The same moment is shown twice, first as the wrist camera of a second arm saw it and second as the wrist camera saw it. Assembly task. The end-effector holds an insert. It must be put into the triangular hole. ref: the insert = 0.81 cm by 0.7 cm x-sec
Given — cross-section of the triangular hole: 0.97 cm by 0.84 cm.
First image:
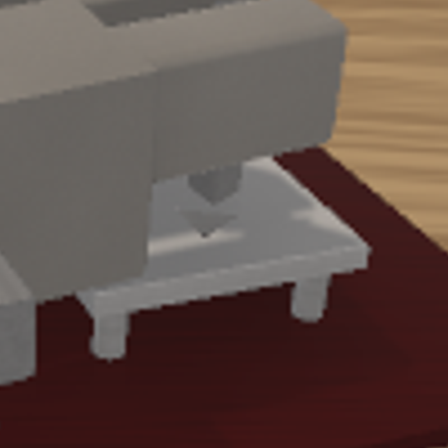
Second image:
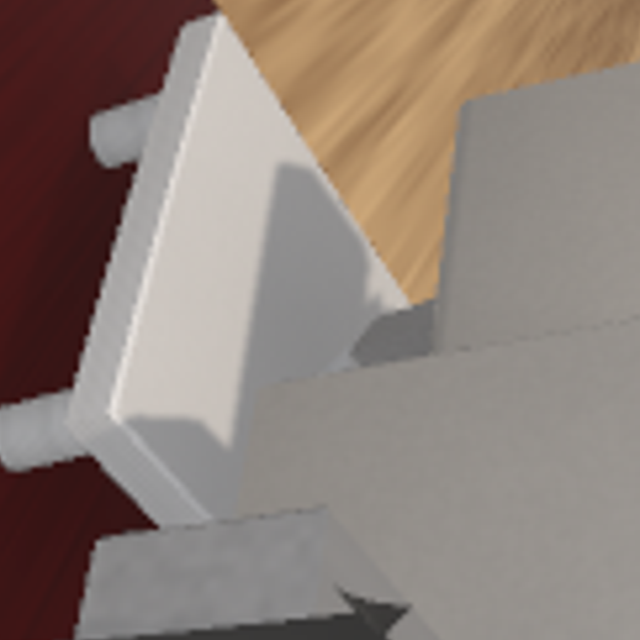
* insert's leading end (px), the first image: [213, 193]
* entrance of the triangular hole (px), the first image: [206, 220]
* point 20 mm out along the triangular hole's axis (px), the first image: [219, 103]
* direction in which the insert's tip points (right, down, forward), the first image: [-0.06, 0.89, 0.46]
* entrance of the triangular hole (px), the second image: [341, 391]
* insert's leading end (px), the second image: [373, 358]
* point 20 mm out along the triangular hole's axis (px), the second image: [550, 340]
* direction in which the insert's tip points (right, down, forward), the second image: [-0.92, 0.32, 0.21]
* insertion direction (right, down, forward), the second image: [-0.95, 0.25, 0.21]
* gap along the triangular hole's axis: 3.7 mm
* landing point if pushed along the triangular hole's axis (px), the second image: [335, 367]
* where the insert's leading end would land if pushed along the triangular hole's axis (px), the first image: [211, 214]

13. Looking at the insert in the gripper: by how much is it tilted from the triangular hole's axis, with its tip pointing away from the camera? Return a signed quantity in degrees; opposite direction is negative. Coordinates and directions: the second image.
0

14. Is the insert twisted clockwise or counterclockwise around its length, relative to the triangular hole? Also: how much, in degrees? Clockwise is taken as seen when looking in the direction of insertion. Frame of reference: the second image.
3 deg counterclockwise

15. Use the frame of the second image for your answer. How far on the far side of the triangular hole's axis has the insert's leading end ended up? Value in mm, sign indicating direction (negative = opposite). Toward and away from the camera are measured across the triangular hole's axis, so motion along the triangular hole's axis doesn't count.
0.1

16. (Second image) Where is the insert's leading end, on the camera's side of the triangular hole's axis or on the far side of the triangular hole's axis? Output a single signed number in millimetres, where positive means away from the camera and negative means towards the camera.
0.1
